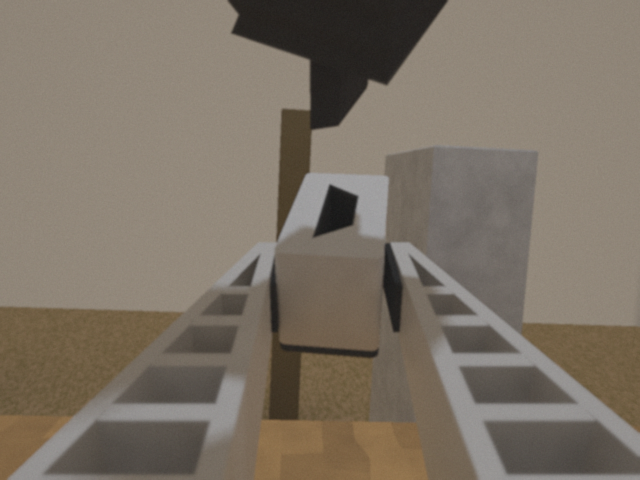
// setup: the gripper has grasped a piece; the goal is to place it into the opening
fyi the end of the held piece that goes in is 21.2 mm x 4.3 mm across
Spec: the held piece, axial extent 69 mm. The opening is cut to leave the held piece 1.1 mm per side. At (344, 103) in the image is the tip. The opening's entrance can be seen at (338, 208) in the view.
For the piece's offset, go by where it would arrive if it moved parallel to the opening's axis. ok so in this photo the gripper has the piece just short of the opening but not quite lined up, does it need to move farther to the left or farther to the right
farther to the left

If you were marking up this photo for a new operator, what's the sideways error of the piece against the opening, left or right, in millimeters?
Right, 1 mm

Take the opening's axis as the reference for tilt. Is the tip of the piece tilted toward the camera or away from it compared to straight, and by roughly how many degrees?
Away from the camera, 26°

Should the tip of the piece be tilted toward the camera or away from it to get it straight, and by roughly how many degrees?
Toward the camera, 26°

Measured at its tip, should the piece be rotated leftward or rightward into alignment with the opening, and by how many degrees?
Rightward, 2°

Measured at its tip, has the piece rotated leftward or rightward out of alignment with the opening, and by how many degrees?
Leftward, 2°

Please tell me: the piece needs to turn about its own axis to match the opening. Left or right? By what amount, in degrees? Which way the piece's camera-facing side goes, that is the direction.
right, 20 deg

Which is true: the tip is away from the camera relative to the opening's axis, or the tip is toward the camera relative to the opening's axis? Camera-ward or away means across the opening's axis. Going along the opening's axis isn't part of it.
away

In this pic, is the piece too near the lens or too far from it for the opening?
Too far
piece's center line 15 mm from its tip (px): (347, 39)
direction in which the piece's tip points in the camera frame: [-0.01, 0.59, 0.81]
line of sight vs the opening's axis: 65 deg

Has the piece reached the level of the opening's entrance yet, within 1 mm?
no
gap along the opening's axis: 23 mm
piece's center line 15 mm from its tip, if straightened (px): (344, 26)
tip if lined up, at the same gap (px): (339, 107)
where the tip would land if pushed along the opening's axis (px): (343, 204)
